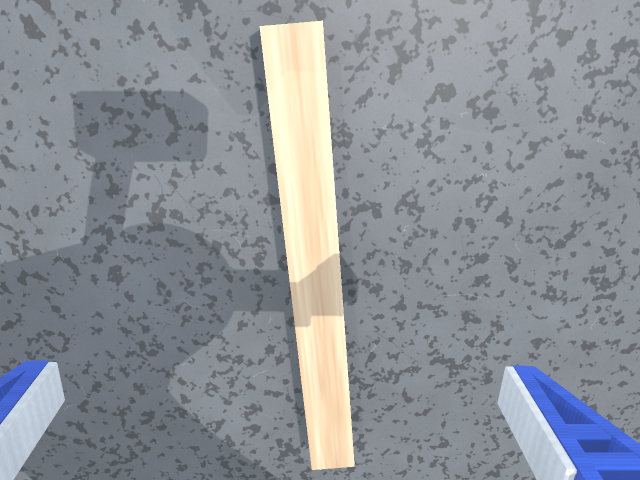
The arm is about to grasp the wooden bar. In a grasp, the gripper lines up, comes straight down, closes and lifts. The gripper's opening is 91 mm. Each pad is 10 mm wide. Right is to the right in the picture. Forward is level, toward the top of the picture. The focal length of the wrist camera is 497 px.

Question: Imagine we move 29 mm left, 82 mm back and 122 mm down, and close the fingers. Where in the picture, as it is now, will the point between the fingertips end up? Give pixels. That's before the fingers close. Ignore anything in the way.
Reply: (239, 356)

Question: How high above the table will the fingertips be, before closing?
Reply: 10 mm

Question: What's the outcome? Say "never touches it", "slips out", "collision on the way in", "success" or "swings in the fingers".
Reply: collision on the way in
